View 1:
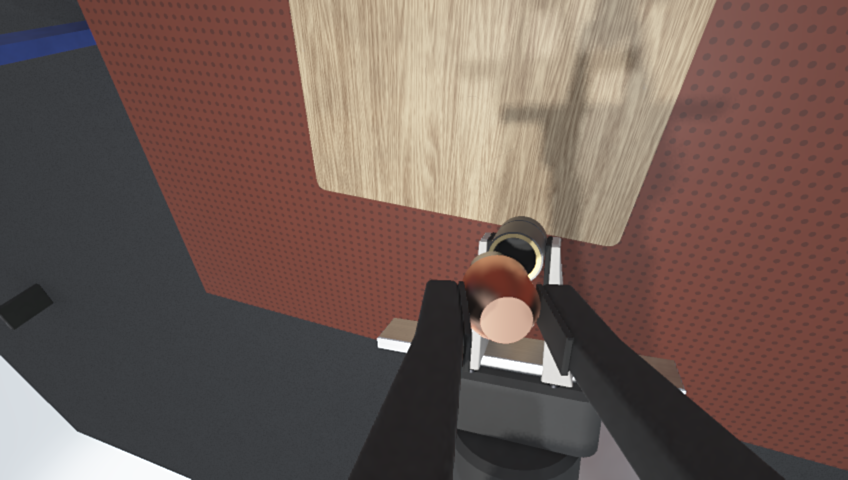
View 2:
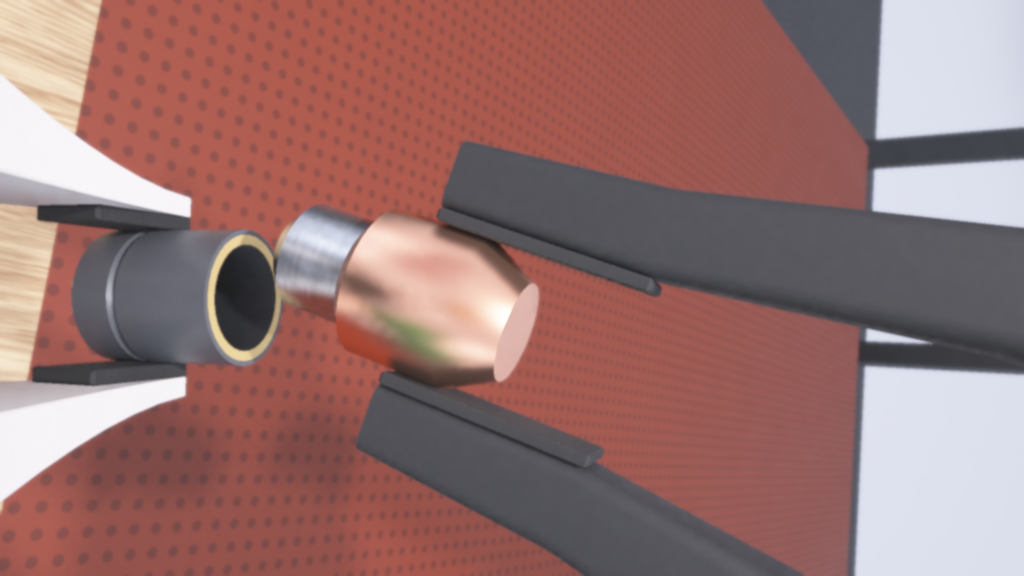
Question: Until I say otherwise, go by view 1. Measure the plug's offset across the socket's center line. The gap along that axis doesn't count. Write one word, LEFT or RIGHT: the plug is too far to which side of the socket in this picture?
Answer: LEFT

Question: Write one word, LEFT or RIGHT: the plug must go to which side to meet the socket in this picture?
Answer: RIGHT

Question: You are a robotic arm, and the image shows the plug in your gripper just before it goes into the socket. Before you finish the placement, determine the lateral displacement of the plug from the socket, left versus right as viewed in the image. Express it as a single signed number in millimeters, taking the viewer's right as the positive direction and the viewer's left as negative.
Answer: -6.0 mm

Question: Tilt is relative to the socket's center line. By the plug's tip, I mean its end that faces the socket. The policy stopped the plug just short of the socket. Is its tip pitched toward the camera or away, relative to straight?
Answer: Its tip is pitched away from the camera.

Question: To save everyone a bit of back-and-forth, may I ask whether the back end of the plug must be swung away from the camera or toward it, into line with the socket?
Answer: Away

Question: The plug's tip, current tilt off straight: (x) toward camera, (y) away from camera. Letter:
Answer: y

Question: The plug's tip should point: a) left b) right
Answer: b

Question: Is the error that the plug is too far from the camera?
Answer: Yes
